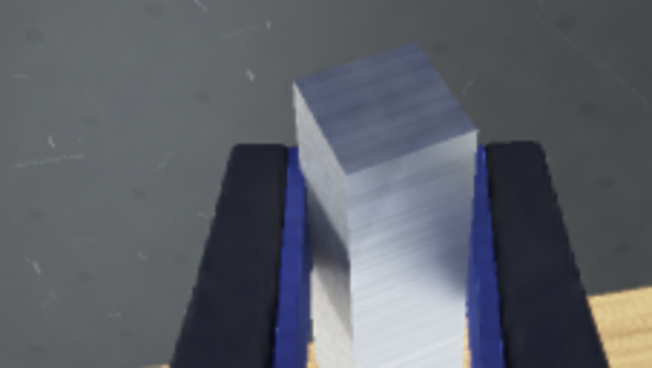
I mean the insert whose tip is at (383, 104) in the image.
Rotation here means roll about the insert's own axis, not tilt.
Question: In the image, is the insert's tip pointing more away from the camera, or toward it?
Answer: Toward
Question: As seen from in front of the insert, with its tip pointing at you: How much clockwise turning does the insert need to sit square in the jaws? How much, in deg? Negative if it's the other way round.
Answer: 24
